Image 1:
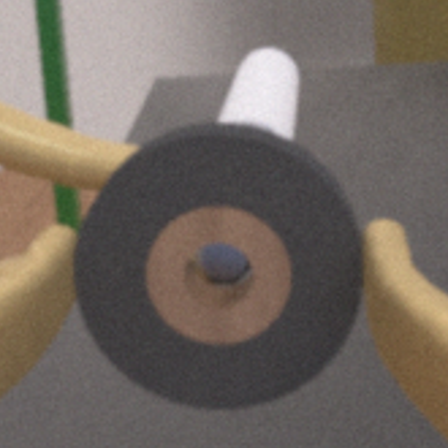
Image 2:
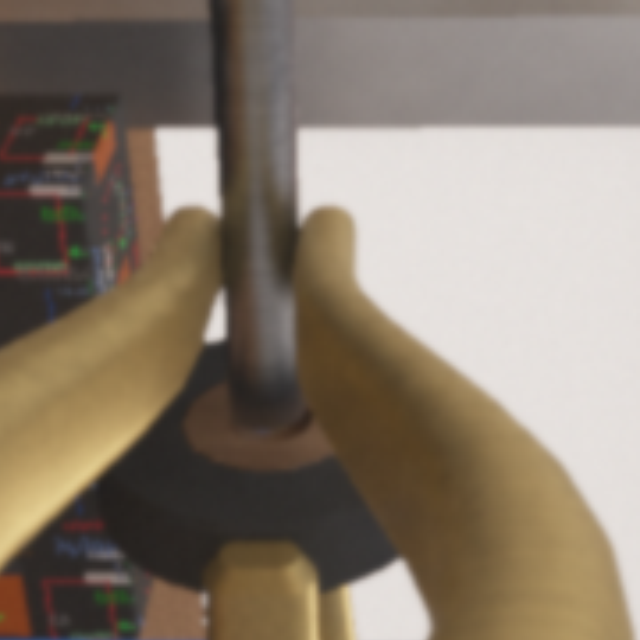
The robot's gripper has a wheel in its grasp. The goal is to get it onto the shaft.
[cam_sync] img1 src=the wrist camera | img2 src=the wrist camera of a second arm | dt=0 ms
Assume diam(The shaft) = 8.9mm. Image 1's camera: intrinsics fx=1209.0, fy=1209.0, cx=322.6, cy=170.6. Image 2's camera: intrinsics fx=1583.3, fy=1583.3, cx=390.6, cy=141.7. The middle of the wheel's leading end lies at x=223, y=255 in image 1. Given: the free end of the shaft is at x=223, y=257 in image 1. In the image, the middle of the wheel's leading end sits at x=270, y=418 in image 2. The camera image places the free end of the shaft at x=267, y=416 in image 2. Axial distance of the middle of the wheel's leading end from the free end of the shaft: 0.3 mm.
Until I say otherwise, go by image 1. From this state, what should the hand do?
It's lined up and straight, so push it straight on.
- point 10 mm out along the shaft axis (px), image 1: x=218, y=280
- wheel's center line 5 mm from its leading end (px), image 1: x=221, y=266
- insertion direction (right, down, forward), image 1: [0.00, -0.25, 0.97]
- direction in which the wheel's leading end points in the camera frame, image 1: [-0.01, -0.24, 0.97]
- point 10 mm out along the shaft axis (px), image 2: x=269, y=488
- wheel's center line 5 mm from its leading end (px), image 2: x=272, y=454
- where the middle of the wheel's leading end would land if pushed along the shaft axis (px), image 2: x=270, y=416
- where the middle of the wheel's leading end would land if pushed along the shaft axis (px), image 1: x=223, y=255
